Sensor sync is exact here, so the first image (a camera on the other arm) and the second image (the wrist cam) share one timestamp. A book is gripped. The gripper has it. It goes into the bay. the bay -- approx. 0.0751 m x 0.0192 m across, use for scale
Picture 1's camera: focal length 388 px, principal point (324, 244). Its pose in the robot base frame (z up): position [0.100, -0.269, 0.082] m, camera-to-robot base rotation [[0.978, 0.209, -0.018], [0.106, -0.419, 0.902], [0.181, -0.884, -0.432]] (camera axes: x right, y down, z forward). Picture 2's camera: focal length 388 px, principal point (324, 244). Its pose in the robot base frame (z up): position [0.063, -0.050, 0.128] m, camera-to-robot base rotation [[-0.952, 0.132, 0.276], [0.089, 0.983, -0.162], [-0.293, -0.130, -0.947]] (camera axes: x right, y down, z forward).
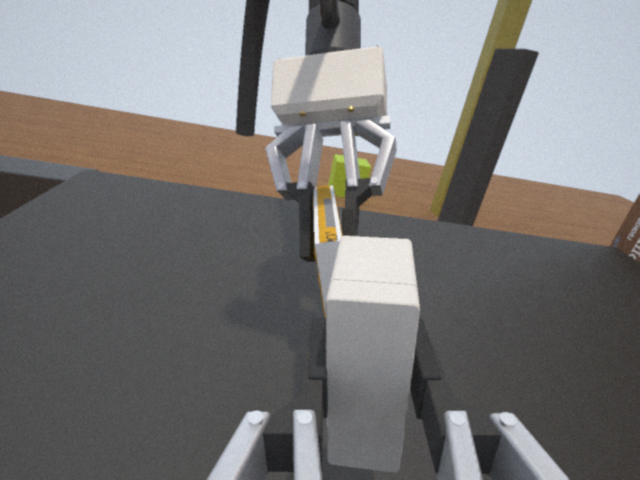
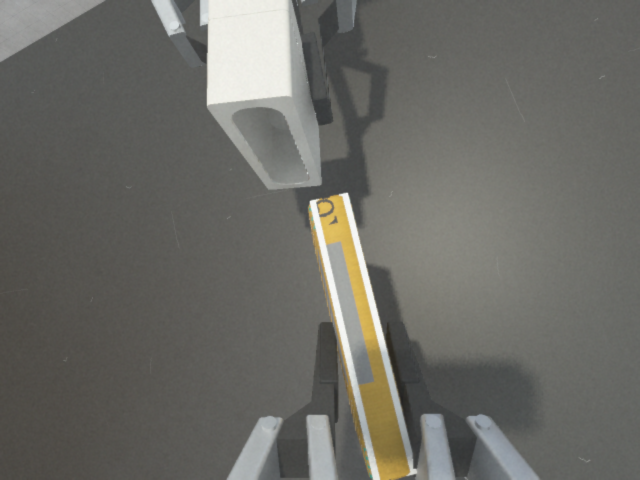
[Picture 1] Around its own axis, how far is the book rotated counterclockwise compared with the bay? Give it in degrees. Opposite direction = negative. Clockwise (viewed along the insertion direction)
-6

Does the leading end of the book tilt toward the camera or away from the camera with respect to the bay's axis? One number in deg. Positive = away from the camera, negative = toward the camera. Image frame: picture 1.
-3

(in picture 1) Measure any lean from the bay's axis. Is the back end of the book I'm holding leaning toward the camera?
No.

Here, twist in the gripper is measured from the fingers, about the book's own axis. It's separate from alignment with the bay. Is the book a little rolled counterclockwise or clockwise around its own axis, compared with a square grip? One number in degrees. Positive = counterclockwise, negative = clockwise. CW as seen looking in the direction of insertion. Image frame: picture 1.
0

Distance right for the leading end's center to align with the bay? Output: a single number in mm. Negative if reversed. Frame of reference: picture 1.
18.9

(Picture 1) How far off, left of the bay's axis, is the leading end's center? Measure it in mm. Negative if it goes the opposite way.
18.9

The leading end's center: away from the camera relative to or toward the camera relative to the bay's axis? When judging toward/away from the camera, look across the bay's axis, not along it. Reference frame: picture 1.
Away

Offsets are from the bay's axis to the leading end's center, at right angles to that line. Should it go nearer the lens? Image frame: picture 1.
Yes

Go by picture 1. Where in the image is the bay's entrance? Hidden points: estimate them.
(371, 319)

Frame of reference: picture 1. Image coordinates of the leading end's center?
(335, 298)

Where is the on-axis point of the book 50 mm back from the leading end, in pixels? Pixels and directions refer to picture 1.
(331, 256)

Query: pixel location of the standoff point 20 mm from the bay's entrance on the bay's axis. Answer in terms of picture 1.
(372, 294)

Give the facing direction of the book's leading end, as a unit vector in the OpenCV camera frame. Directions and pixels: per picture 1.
[0.03, 0.43, -0.90]

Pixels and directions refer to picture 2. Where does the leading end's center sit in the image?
(327, 221)

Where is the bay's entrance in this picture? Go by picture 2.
(277, 154)

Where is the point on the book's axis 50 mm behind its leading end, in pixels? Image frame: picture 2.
(354, 332)

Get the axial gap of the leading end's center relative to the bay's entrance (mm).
29.3 mm

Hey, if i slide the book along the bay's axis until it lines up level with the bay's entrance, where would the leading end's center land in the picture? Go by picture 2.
(324, 160)

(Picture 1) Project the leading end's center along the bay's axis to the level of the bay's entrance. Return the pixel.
(329, 333)

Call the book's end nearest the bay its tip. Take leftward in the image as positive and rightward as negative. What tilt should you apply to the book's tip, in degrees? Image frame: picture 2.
-10°

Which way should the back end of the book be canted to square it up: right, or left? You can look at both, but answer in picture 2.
It should be canted left.
